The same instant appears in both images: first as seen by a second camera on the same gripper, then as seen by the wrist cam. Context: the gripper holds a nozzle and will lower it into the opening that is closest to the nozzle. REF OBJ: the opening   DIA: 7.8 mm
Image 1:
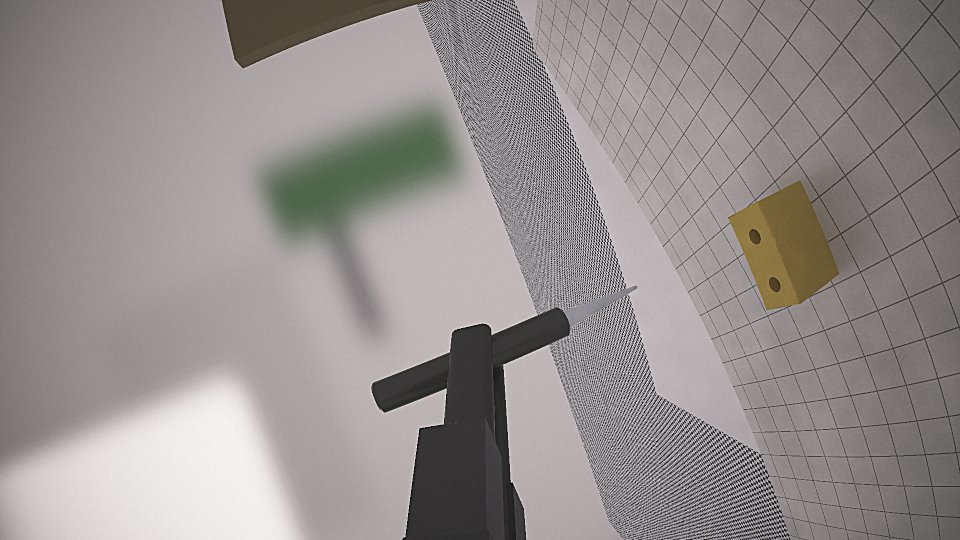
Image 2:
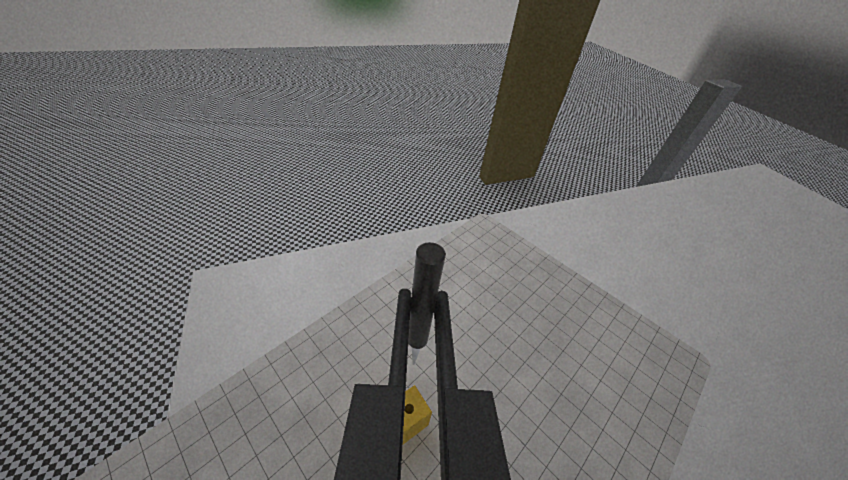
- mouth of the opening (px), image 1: (754,236)
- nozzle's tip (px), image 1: (636,286)
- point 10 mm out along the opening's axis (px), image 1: (741,244)
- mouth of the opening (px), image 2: (409,408)
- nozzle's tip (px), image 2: (413,364)
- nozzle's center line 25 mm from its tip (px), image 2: (416,347)
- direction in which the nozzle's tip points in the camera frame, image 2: [-0.09, 0.69, 0.72]
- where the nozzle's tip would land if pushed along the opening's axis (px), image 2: (409,399)
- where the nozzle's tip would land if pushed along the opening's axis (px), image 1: (744,232)
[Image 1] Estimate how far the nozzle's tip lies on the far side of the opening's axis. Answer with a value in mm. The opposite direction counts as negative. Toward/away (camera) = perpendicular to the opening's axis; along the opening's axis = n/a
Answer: 5
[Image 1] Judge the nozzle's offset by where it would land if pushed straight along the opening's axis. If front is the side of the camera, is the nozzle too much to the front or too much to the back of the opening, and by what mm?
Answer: Too much to the back, 5 mm.
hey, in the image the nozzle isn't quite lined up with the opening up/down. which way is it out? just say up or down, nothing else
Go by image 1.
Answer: up
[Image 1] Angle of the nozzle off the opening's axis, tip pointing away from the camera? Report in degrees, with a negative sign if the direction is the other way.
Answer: 2
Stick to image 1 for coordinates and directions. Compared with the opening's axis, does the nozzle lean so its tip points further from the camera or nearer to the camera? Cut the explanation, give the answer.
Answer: further
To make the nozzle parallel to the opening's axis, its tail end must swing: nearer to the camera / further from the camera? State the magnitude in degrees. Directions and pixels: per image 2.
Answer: 1° further
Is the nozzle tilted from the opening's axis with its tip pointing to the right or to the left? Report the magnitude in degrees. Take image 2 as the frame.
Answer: 1° left
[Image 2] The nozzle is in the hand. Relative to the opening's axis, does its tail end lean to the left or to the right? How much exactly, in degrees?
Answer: 1° right
